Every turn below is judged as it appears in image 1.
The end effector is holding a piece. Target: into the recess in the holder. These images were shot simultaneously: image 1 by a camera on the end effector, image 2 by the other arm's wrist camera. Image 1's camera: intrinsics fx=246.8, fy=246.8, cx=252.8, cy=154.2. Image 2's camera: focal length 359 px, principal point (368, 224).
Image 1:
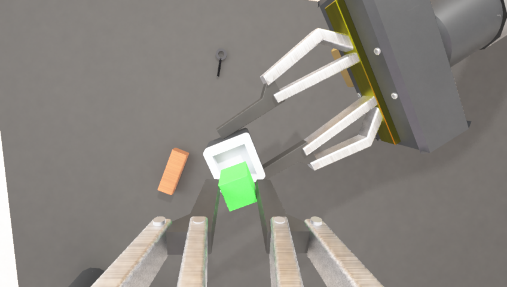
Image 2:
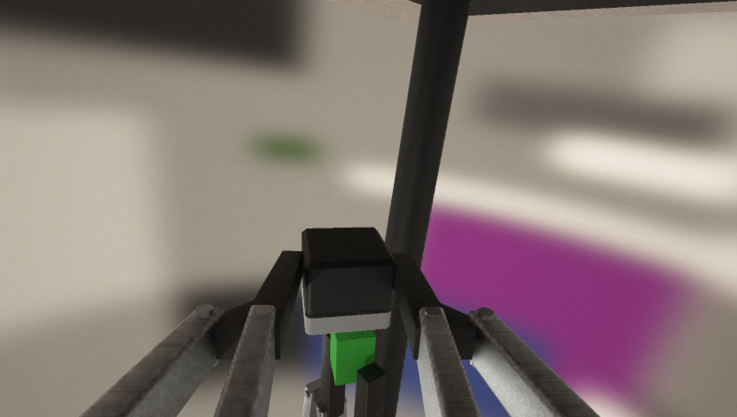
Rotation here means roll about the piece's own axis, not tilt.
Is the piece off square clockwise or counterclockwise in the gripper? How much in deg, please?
Counterclockwise, 22 degrees
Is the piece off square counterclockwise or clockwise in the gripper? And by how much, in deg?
Counterclockwise, 22 degrees
